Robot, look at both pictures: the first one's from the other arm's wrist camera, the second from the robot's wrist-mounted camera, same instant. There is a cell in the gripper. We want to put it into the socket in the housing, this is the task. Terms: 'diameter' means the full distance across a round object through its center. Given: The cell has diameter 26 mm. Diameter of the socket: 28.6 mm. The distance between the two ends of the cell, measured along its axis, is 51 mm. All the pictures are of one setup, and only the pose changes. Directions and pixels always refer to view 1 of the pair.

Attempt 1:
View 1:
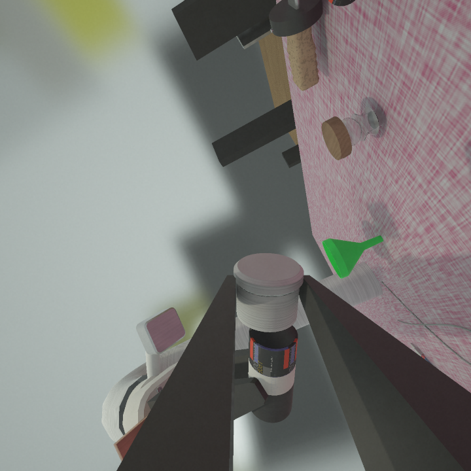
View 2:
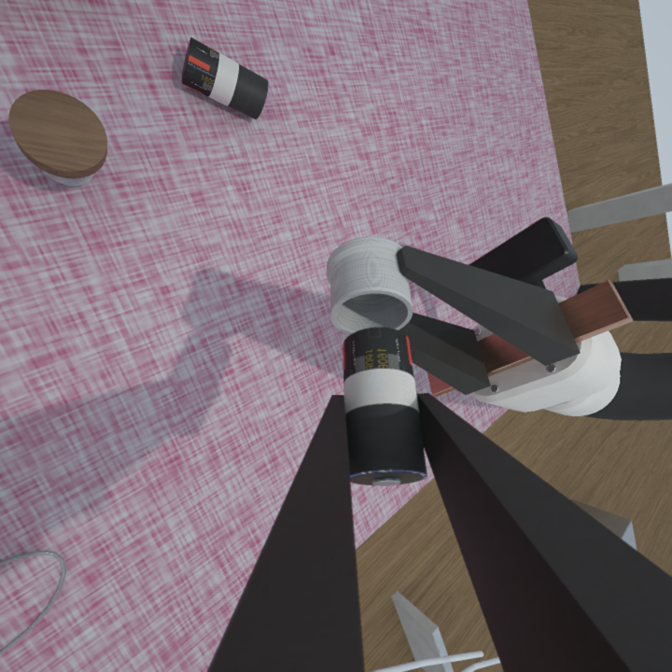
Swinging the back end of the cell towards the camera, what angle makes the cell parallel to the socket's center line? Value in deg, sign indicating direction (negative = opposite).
0
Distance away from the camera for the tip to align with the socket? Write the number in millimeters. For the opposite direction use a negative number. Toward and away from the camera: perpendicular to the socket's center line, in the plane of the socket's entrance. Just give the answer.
4.1
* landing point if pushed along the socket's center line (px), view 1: (274, 317)
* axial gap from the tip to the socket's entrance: 9.6 mm

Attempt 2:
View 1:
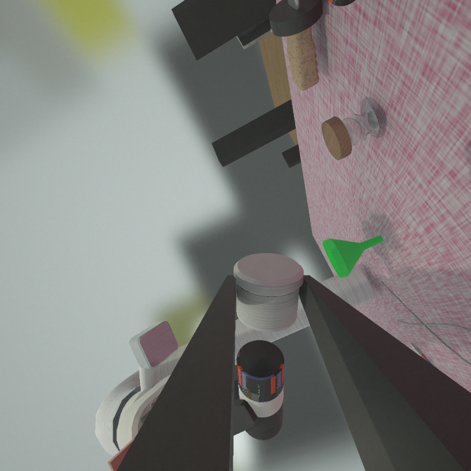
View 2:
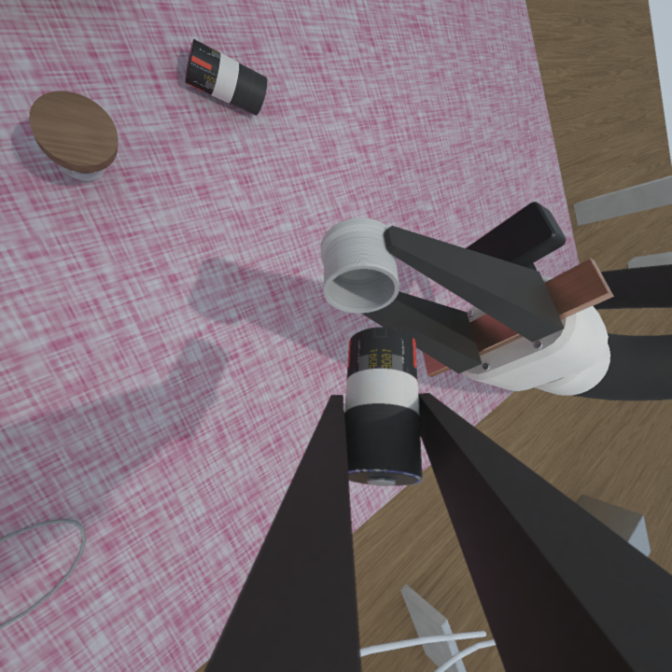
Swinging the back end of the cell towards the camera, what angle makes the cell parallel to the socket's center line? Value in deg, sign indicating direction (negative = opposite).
4
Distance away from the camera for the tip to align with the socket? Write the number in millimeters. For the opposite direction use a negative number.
6.5
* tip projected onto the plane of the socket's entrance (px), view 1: (261, 318)
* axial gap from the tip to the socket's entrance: 25.4 mm

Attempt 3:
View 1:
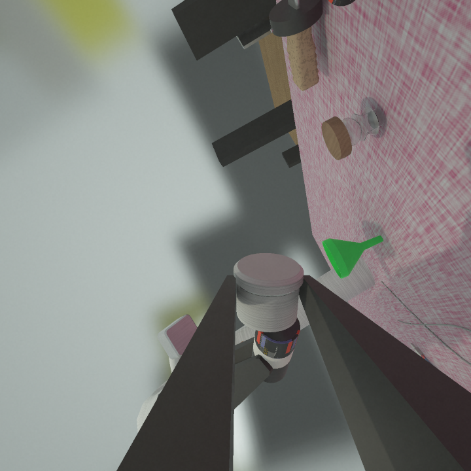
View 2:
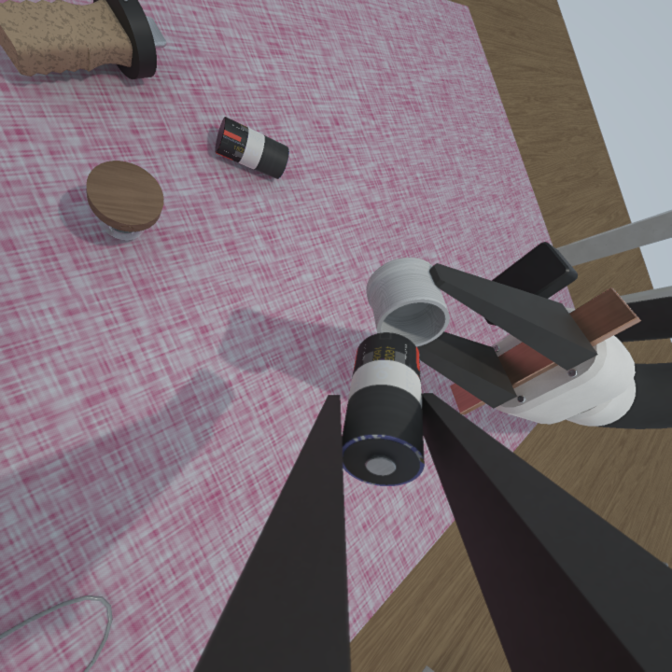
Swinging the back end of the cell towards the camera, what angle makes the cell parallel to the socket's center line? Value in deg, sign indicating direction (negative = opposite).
18
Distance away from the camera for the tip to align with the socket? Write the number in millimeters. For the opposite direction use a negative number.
-12.1
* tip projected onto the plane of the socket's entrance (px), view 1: (279, 300)
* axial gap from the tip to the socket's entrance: 15.8 mm

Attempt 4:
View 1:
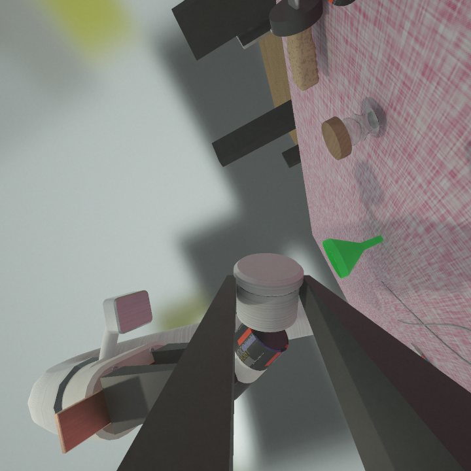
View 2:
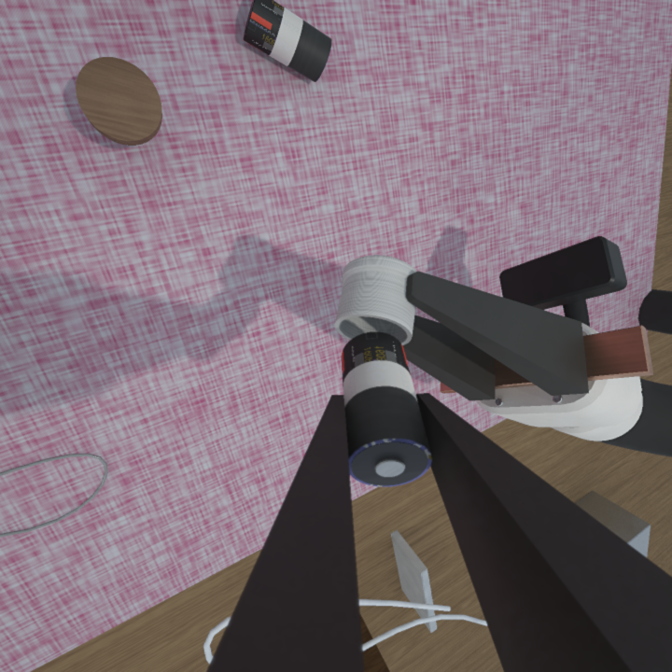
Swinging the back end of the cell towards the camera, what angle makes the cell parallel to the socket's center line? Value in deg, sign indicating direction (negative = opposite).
4
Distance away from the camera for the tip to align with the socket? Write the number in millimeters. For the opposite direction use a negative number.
2.9
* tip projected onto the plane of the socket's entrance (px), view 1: (269, 315)
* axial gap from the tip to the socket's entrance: 9.1 mm

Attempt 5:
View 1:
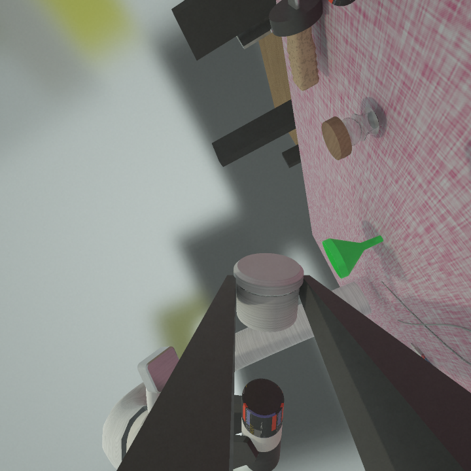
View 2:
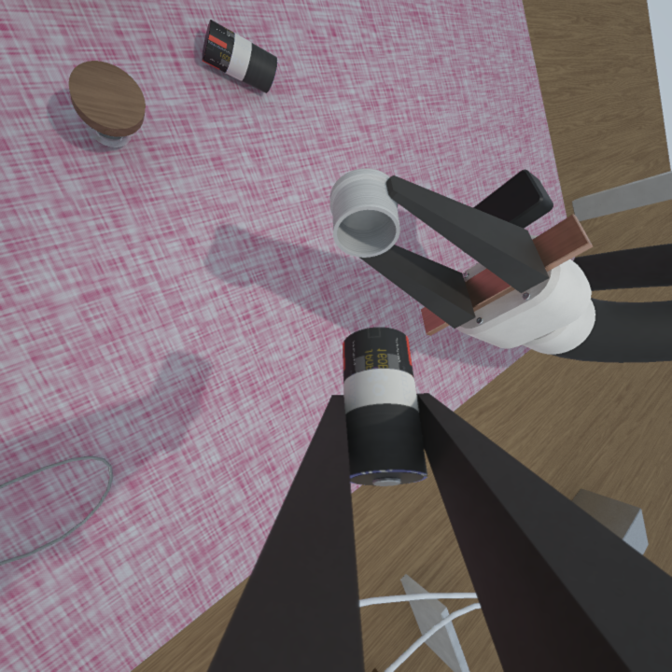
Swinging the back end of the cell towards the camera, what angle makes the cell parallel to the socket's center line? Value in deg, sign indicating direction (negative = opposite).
0
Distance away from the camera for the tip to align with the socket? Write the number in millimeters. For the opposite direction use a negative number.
0.0
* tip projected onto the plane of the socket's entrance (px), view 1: (266, 311)
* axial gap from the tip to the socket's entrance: 61.5 mm

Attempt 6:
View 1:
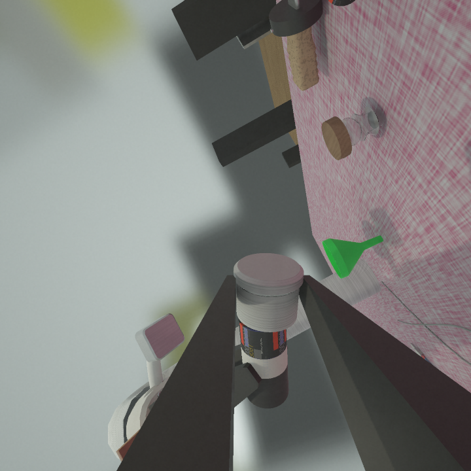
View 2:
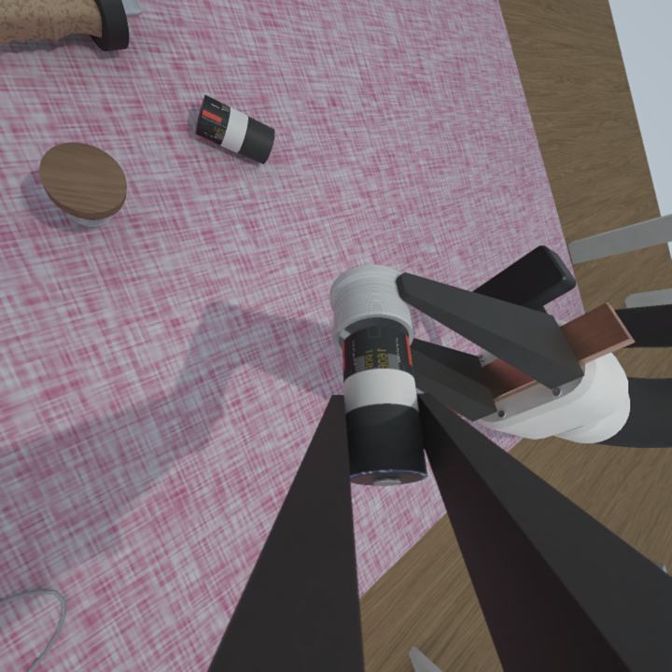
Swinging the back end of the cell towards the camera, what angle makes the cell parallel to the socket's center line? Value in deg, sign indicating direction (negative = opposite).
-3
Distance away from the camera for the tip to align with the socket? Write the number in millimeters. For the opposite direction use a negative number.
-1.1
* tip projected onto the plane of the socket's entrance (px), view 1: (262, 309)
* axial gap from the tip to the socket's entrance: 4.0 mm
